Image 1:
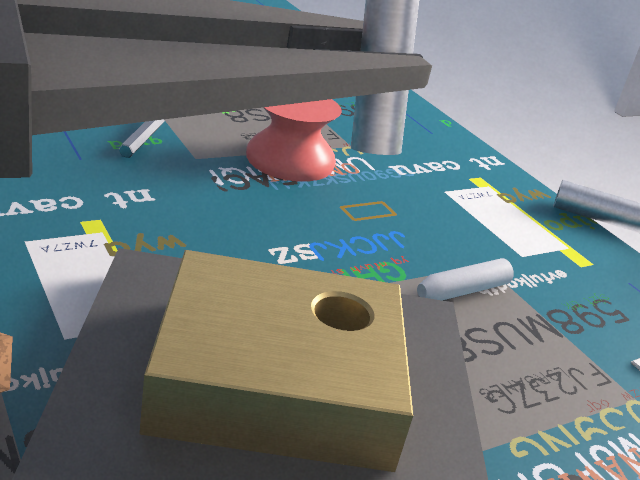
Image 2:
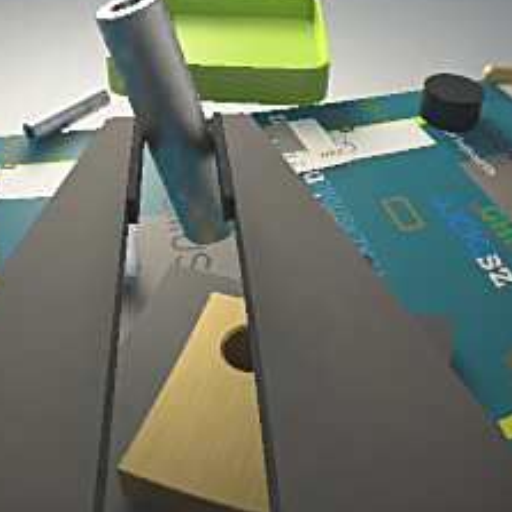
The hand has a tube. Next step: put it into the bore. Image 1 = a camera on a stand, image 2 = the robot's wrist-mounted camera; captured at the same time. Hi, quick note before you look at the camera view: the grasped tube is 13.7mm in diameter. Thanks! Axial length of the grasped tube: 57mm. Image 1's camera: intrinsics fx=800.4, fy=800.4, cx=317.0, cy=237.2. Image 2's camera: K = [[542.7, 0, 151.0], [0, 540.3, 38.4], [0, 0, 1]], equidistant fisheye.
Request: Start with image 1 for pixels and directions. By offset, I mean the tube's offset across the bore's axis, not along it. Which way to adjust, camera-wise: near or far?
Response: Near.
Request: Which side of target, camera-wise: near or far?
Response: Far.
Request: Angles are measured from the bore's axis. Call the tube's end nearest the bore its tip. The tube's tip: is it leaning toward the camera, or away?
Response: toward
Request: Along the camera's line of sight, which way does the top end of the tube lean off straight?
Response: Away from the camera
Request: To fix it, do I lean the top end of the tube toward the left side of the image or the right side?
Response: Right side
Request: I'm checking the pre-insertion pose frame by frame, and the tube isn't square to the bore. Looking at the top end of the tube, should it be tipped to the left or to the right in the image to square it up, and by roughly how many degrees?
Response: To the right, about 7°
